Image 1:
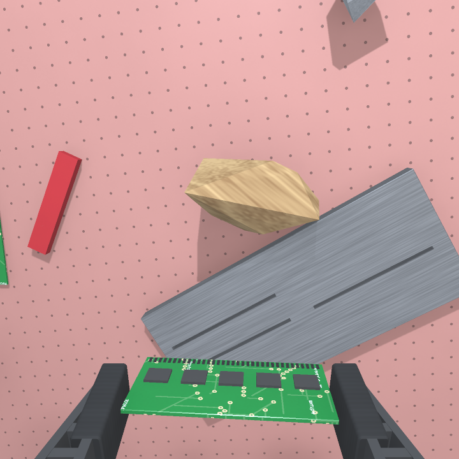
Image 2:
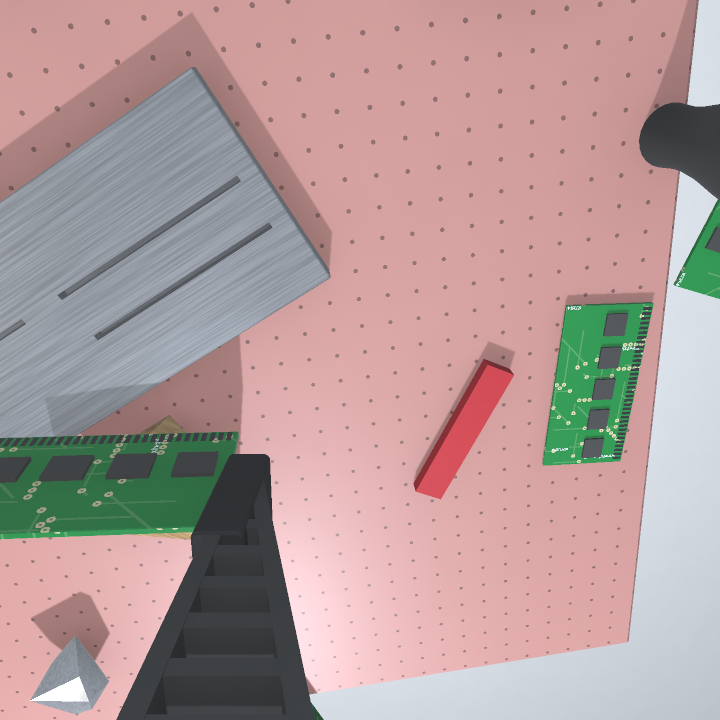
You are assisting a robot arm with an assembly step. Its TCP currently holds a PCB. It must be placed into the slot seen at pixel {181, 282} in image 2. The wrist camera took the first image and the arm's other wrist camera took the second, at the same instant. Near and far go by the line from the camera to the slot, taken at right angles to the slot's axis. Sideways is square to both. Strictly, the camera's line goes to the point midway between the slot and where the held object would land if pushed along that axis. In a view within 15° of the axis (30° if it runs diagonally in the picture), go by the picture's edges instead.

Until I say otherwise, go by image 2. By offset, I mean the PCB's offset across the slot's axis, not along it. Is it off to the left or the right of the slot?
left

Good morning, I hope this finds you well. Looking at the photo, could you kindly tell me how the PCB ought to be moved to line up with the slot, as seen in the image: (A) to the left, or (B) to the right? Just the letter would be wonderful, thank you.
B

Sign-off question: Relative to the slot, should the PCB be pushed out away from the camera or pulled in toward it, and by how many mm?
In toward the camera, 20.6 mm

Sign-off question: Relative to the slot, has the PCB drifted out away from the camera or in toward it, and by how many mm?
Out away from the camera, 20.6 mm

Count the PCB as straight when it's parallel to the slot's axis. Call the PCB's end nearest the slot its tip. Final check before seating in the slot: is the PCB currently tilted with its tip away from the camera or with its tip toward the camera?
It is tilted with its tip 2° toward the camera.

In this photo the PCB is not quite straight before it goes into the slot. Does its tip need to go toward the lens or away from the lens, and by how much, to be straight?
Away from the lens, 2°

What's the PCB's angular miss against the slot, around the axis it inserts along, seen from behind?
32 degrees clockwise

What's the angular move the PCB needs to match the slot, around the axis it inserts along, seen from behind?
32 degrees counterclockwise
